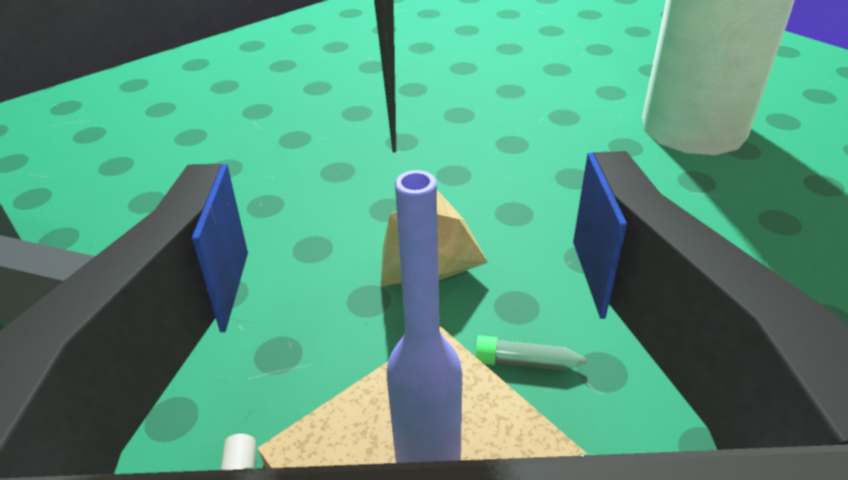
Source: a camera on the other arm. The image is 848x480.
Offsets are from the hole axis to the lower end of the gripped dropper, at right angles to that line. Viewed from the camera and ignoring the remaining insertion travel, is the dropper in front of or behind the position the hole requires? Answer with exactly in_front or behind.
behind

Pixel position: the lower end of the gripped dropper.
[394, 151]

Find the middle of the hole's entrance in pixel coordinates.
[415, 181]

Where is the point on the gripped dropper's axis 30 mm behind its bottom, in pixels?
[385, 27]

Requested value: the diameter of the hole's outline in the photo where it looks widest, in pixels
29 px

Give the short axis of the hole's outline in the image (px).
17 px

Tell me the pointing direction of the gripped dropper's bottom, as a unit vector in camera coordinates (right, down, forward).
[0.03, 0.76, 0.65]

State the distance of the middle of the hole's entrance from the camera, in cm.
14.9 cm

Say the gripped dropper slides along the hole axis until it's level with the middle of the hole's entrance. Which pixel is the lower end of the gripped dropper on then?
[395, 164]
